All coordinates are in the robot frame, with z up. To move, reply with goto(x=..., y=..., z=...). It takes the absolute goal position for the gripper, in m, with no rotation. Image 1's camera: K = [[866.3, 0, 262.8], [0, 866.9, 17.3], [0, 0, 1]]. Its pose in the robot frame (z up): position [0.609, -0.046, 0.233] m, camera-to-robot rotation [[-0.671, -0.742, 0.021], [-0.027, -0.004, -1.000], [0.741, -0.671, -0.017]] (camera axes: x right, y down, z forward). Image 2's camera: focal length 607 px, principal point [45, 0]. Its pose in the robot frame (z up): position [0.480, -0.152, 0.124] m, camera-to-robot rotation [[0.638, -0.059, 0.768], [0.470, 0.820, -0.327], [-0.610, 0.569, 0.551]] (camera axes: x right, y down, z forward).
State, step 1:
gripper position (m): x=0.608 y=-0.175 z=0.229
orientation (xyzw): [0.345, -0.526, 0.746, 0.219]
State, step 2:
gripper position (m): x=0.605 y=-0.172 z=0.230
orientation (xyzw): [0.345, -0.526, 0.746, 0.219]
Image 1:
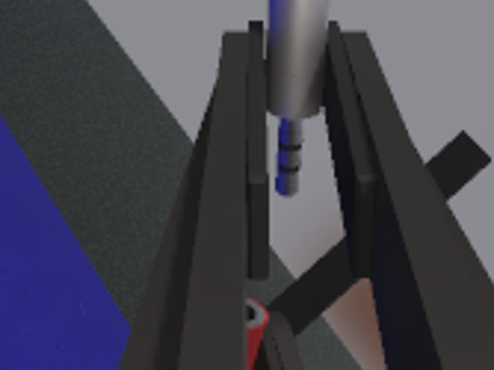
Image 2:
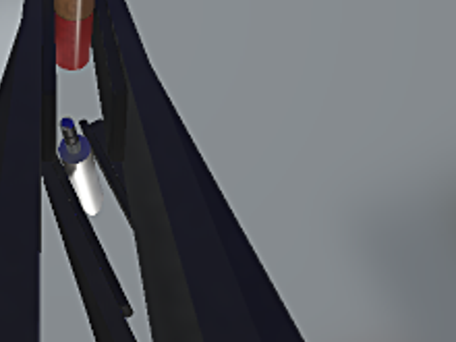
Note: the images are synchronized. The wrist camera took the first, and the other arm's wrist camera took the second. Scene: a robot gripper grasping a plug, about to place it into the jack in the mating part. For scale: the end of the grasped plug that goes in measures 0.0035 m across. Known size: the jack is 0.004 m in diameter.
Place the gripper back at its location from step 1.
goto(x=0.608, y=-0.175, z=0.229)
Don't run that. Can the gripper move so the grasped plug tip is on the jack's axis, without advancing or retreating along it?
goto(x=0.606, y=-0.173, z=0.230)
